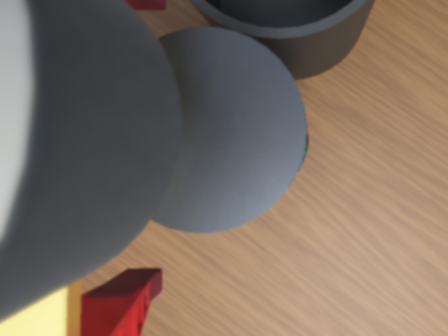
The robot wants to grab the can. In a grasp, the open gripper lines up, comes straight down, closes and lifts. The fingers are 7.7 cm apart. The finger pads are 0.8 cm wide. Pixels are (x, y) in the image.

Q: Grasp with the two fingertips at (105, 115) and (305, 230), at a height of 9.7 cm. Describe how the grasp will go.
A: It's held firmly, and lifts cleanly.
